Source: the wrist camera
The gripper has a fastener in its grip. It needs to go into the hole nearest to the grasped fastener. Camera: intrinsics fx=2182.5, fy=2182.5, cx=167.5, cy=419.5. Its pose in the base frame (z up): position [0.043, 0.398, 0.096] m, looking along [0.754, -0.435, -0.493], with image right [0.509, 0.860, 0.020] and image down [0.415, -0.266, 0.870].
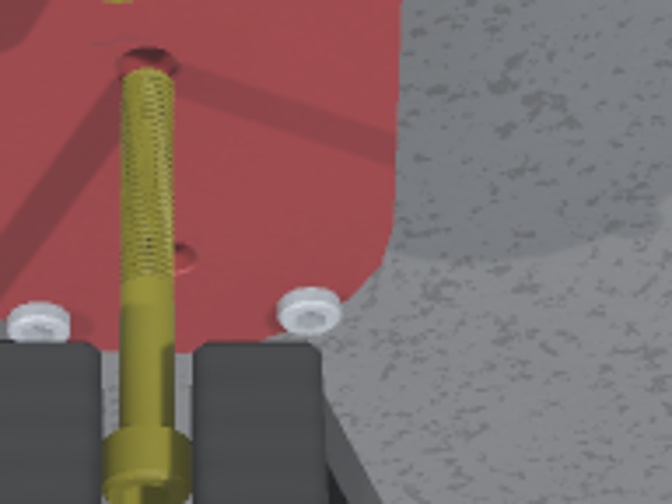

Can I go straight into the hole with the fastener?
Yes. It's lined up and straight, so push it straight in.
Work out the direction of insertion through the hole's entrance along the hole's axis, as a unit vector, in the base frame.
[0.00, 0.00, -1.00]
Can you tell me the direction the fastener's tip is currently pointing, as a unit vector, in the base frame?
[0.01, 0.01, -1.00]
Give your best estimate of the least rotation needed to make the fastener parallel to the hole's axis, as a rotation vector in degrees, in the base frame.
[-1, 1, 0]
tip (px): (147, 83)
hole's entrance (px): (147, 68)
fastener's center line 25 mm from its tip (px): (146, 468)
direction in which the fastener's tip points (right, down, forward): [0.00, -0.87, 0.50]
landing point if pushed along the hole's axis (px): (147, 68)
